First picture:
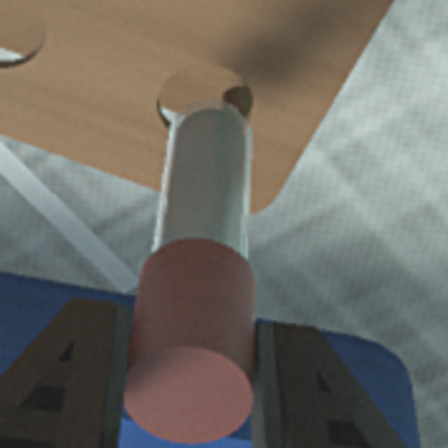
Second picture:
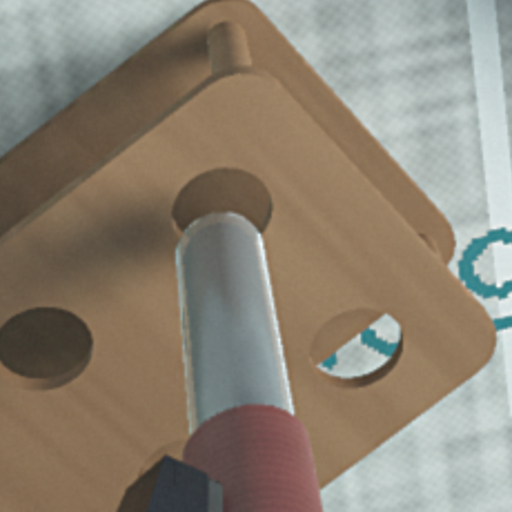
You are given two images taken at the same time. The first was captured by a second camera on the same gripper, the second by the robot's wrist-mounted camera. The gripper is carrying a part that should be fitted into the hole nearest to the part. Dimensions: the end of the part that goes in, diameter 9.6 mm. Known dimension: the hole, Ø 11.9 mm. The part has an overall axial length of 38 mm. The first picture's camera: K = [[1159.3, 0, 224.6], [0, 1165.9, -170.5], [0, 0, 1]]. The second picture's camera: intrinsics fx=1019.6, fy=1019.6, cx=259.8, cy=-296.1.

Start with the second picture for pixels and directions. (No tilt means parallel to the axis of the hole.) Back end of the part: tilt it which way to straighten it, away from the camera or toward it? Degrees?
Toward the camera, 2°
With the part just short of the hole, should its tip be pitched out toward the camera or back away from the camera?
Back away from the camera
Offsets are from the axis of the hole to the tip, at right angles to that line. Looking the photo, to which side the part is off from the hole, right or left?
Left
